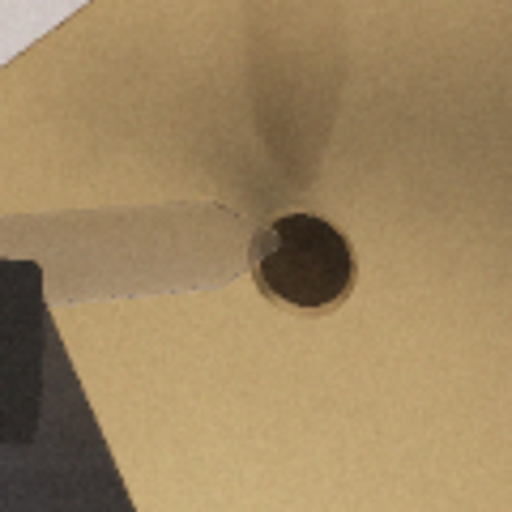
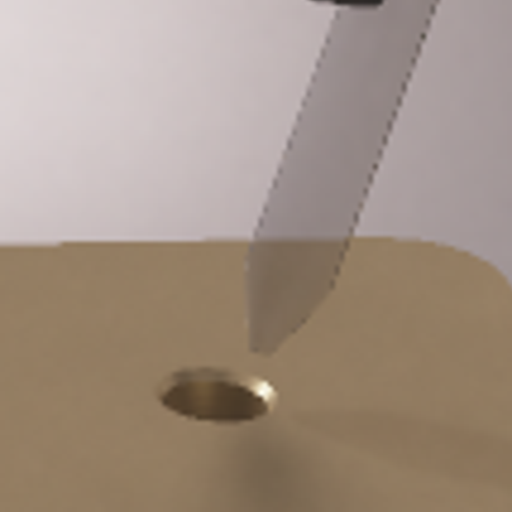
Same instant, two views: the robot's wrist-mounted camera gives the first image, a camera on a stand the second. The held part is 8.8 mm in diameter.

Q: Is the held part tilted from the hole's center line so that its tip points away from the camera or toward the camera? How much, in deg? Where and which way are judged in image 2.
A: toward, 31 deg
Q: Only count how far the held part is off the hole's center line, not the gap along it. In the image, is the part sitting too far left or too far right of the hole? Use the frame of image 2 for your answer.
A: Right
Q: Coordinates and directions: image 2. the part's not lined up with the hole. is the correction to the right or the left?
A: to the left
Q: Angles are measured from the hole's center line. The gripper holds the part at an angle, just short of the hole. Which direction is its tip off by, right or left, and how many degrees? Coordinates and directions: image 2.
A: Left, 15 degrees
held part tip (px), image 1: (272, 239)
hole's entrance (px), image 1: (301, 262)
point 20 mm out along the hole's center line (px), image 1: (244, 314)
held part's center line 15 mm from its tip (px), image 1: (154, 249)
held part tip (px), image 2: (259, 354)
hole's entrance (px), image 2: (216, 394)
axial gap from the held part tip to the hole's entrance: 4 mm
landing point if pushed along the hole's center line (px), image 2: (255, 395)
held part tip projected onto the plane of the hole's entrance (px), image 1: (284, 229)
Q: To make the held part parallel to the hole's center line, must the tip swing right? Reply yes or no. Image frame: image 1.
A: no
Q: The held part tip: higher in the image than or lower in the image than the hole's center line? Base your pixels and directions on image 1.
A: higher
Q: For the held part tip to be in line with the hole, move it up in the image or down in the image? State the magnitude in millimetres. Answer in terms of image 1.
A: down, 3 mm
